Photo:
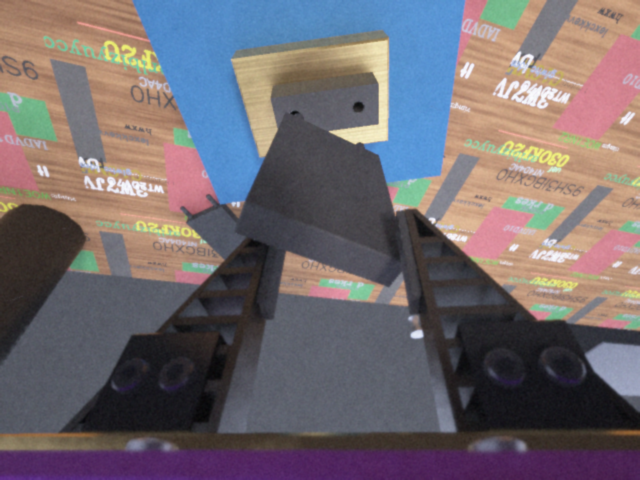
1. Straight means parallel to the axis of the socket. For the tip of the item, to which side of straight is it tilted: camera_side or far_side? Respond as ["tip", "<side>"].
["tip", "far_side"]
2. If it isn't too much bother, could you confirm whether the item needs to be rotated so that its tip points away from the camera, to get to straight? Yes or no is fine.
No
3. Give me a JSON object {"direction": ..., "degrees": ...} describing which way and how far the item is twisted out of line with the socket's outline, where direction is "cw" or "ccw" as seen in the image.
{"direction": "cw", "degrees": 31}
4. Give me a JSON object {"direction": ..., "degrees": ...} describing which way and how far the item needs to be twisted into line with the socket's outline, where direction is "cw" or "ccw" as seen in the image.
{"direction": "ccw", "degrees": 31}
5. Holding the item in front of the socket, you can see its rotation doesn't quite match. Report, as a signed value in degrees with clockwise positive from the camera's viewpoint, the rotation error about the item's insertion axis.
+31 degrees
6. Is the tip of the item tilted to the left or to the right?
The tip is tilted to the right.
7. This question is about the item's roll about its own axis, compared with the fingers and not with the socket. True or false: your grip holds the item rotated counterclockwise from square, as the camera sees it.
False
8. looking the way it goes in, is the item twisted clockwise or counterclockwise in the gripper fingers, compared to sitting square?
clockwise
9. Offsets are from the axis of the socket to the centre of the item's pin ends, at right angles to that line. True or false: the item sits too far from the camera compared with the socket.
True
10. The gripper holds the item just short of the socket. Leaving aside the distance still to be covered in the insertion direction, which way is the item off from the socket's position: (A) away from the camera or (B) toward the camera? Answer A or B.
A
